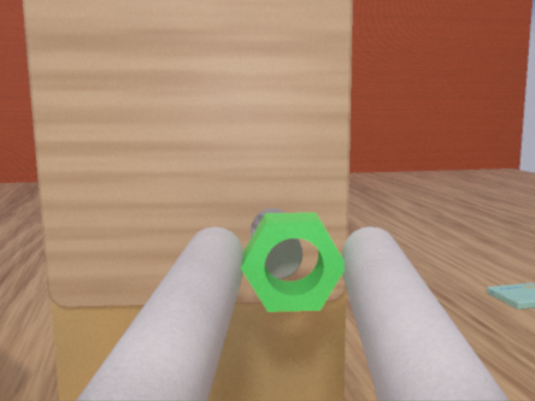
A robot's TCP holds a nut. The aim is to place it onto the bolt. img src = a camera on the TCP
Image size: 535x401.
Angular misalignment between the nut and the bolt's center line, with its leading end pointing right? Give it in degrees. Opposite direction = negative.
0
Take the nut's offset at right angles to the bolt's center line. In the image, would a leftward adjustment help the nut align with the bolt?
Yes
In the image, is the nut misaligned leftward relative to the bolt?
No
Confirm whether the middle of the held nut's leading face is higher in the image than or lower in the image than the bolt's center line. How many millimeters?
0.6 mm higher
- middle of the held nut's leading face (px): (290, 254)
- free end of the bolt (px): (277, 255)
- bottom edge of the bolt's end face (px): (277, 279)
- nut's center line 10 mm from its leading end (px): (294, 266)
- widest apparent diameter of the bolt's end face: 51 px
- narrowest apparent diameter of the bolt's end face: 49 px
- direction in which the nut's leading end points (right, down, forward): [-0.08, -0.22, 0.97]
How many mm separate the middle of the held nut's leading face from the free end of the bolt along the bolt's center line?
Unclear from nearly end-on: roughly 0 to 8 mm. A side view would settle it.
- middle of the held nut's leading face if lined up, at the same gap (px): (278, 257)
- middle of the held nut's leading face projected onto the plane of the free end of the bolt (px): (289, 252)
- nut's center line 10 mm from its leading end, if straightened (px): (294, 266)
